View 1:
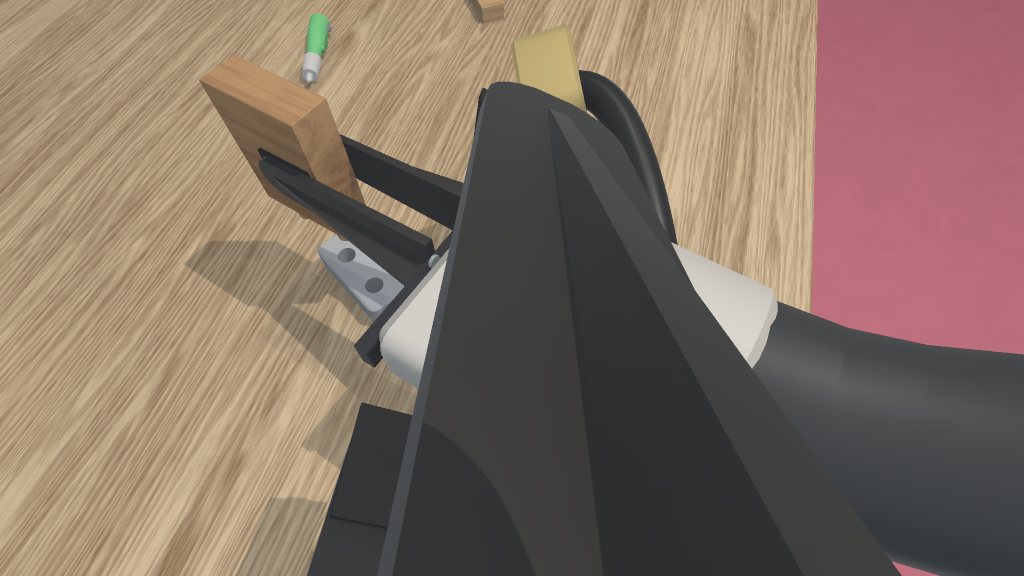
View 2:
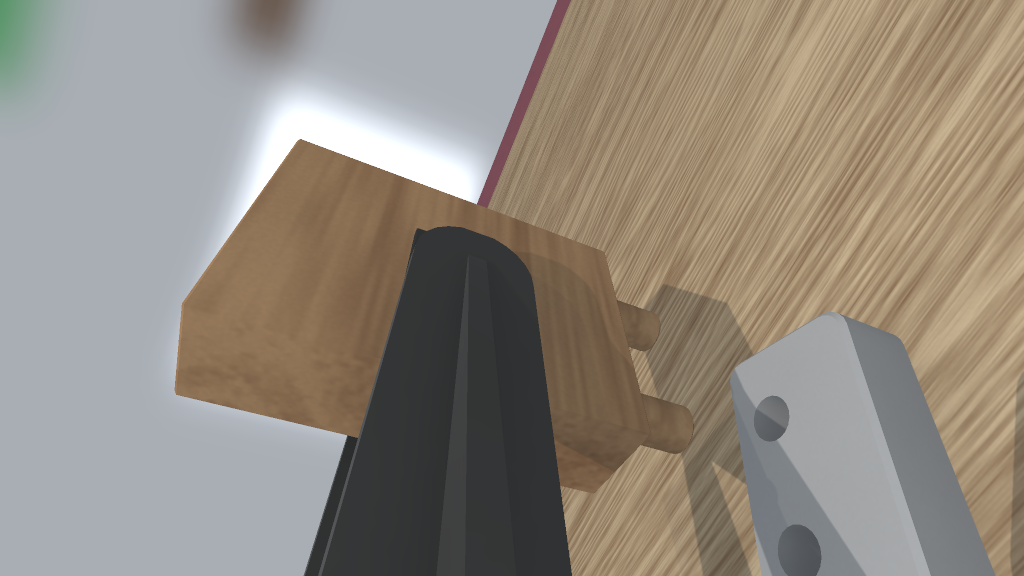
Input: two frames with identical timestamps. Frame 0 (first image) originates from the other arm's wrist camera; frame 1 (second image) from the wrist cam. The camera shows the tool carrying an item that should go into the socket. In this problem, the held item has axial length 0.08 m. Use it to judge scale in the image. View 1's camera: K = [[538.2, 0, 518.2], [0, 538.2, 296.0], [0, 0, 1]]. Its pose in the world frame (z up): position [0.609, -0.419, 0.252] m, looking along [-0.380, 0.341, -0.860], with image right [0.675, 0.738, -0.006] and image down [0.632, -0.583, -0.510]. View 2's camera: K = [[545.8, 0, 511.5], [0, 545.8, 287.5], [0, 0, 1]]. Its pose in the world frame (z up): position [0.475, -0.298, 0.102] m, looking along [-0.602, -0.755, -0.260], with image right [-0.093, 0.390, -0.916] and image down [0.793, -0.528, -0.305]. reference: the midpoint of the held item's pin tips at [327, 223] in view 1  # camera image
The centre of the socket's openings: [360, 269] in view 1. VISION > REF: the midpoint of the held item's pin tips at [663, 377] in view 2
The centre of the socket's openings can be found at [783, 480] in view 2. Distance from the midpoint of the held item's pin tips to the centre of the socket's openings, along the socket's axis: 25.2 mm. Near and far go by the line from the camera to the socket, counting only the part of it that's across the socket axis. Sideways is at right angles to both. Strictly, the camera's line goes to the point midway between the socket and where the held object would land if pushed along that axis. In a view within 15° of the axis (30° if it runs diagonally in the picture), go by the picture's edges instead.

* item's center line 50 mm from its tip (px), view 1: [290, 148]
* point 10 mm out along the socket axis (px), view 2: [741, 469]
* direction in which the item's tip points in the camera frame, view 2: [0.92, 0.31, 0.26]
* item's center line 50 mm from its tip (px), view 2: [422, 301]
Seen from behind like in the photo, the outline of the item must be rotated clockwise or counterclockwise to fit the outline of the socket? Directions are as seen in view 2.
clockwise
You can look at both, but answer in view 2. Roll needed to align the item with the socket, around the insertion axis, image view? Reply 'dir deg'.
cw 15.5
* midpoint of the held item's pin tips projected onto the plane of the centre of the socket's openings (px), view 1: [342, 253]
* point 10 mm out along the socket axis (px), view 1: [355, 259]
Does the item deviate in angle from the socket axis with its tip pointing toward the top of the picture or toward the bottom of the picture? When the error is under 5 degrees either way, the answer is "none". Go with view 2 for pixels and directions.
none
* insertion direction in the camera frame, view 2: [0.92, 0.30, 0.26]
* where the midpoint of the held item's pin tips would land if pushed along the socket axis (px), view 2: [764, 408]
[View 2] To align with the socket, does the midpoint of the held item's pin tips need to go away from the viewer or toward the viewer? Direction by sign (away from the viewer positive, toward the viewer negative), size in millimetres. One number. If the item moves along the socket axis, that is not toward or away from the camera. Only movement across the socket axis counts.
-8.7
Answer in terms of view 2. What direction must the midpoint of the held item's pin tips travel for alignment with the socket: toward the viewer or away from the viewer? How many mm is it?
toward, 8.7 mm
